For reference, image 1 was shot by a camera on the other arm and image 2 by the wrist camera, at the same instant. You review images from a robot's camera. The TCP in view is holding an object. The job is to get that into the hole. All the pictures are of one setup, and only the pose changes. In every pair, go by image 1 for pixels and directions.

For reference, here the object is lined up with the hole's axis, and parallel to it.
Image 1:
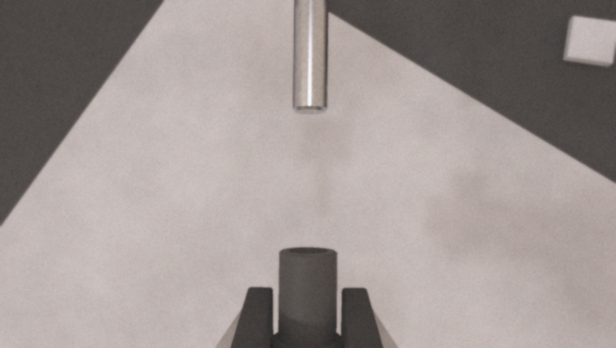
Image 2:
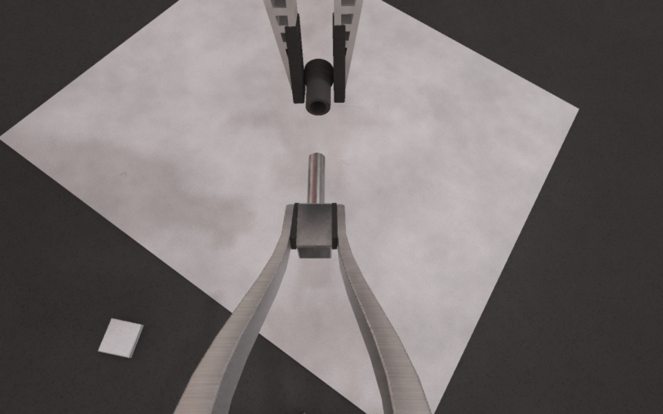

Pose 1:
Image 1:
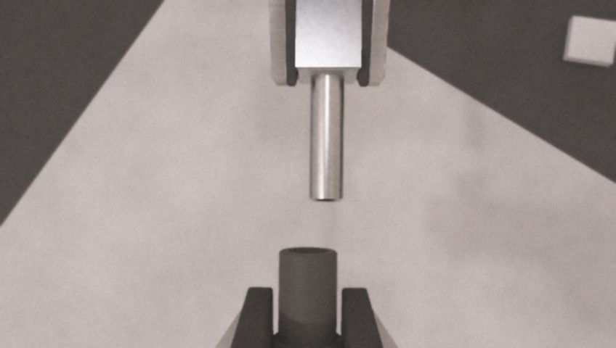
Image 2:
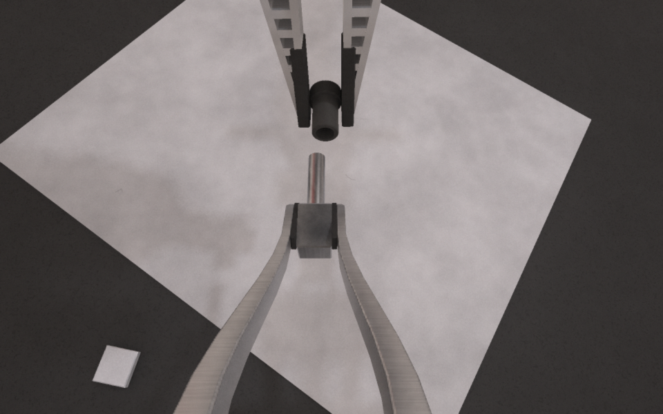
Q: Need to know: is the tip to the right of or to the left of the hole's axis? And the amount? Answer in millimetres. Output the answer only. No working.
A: right, 3 mm

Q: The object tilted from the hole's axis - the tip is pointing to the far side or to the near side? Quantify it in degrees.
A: 0°
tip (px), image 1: [326, 201]
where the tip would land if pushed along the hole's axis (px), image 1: [325, 248]
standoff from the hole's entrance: 10 mm

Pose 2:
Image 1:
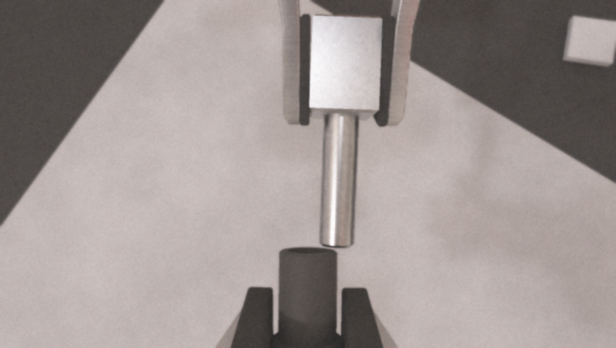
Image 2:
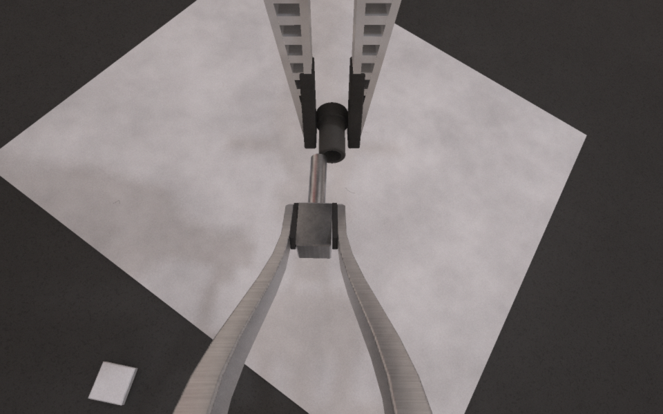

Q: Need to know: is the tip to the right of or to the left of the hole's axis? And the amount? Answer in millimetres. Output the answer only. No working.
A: right, 5 mm

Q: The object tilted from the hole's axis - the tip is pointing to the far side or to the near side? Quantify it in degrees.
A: far side, 2°
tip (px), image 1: [336, 245]
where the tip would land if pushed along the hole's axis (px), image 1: [336, 251]
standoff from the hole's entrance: 1 mm

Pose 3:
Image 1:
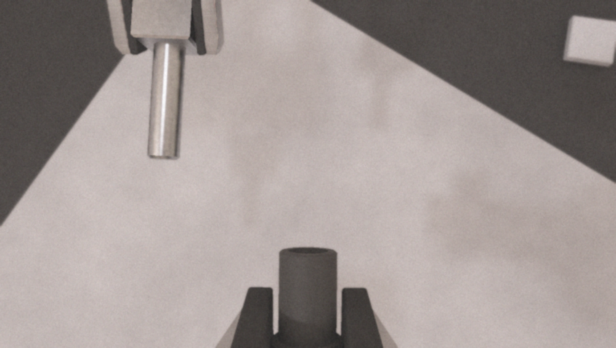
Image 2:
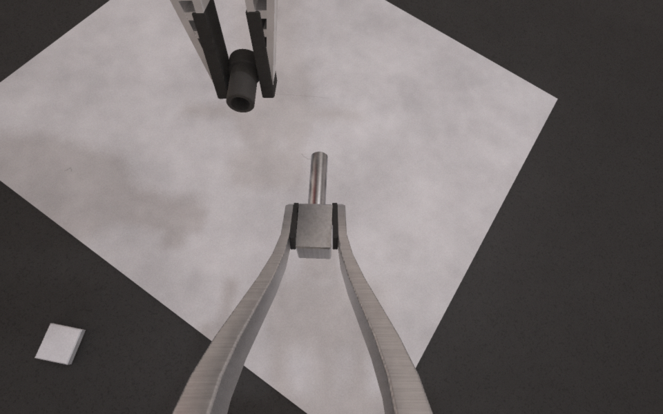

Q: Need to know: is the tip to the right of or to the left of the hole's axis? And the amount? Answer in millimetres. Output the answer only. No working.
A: left, 30 mm
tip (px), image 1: [163, 159]
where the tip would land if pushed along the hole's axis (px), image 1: [161, 241]
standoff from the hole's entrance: 18 mm

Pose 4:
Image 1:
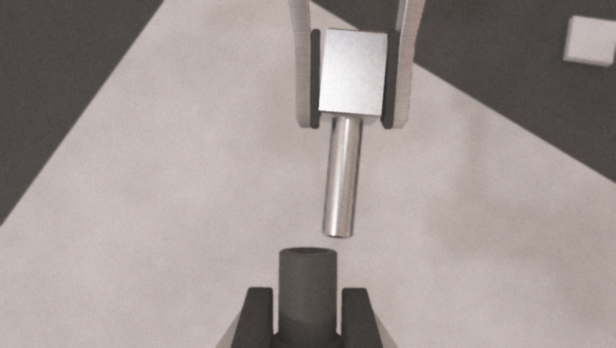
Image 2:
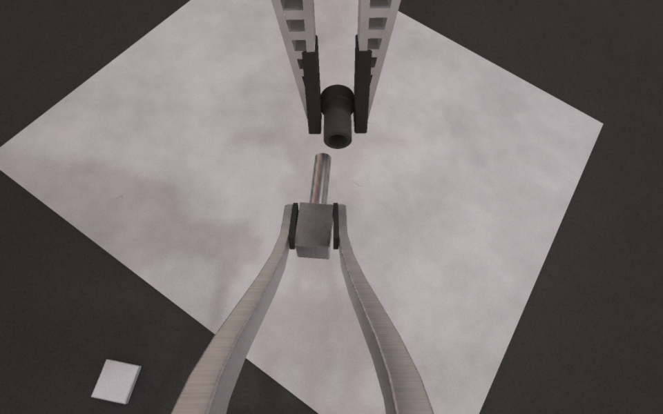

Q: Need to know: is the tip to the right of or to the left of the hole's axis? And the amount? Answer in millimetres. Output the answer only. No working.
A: right, 6 mm

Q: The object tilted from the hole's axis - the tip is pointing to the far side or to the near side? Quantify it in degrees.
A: 0°
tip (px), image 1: [337, 236]
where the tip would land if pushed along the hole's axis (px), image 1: [336, 245]
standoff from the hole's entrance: 2 mm
